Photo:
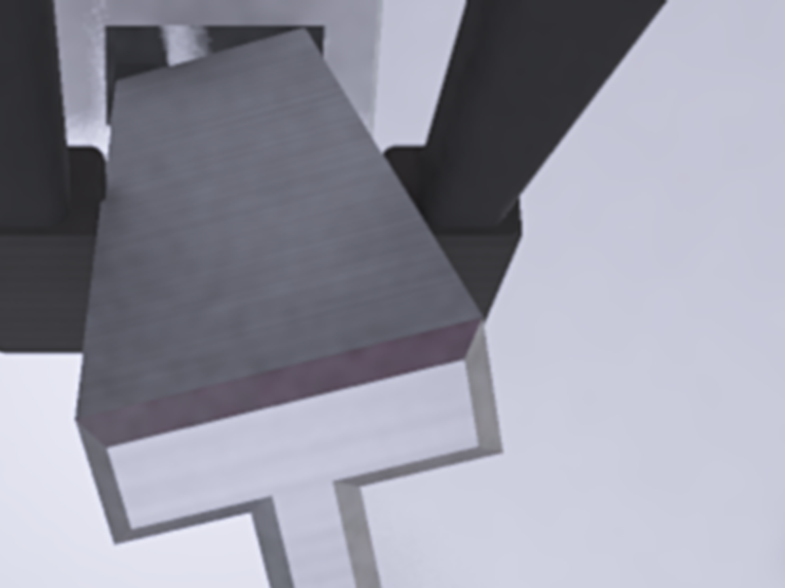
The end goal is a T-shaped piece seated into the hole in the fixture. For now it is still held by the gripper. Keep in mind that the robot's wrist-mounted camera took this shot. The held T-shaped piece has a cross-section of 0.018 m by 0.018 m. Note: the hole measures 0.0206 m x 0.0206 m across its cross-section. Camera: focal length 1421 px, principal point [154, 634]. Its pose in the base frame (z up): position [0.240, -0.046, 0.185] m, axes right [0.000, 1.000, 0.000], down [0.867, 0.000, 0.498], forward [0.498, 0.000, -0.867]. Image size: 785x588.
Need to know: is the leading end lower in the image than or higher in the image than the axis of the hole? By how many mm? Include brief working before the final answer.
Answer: Leading end at [231, 148], hole at [212, 139]
Gap along the axis ≈ 0.3 mm
Pushed straight in, it lands at [231, 147]
Its miss has a component of 8.2 px down in the image
Scale that way ≈ 10.72 px/mm
Offset = 8.2 / 10.72 = 0.8 mm
Answer: lower, 0.8 mm
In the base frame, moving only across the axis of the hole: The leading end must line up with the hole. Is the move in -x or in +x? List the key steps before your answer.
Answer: Move right ≈ -1.8 mm, along [0.00, 1.00, 0.00]
Move down in the image ≈ -0.8 mm, along [1.00, 0.00, 0.00]
x: -1.8 × 0.0 + -0.8 × 1.0 = -0.8 mm
Answer: -x
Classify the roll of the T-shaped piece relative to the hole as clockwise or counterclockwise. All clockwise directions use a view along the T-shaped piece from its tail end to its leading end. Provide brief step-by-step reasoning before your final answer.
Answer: Across its leading end, its midline runs from [153, 169] to [310, 126]
Matched to the hole, that would run from [150, 148] to [311, 148]
So it's rolled about 15° counterclockwise
Answer: counterclockwise
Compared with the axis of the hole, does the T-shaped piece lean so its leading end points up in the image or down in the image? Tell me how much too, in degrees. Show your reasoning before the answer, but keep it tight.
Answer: Leading end at [231, 148]
50 mm back along its center line: [266, 314]
If it were straight, that would be at [266, 299]
The difference has a component of 14.5 px down in the image
At about 14.77 px/mm, that's 14.5 / 14.77 = 1.0 mm
Its tail end leans asin(1.0 / 50) = 1° that way, so its leading end points up in the image
Answer: up, 1 degree
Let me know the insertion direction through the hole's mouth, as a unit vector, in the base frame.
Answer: [0.00, 0.00, -1.00]
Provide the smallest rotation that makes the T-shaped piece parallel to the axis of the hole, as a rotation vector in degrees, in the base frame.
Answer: [0, -1, 0]
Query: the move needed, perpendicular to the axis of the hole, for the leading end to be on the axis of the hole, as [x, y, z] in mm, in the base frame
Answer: [-0.8, -1.8, 0.0]
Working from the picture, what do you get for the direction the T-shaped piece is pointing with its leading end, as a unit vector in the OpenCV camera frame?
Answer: [0.00, -0.51, 0.86]
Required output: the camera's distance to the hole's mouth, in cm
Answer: 14.6 cm
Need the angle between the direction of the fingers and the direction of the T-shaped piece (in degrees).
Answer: 49 degrees
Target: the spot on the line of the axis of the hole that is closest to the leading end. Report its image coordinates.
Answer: [212, 140]
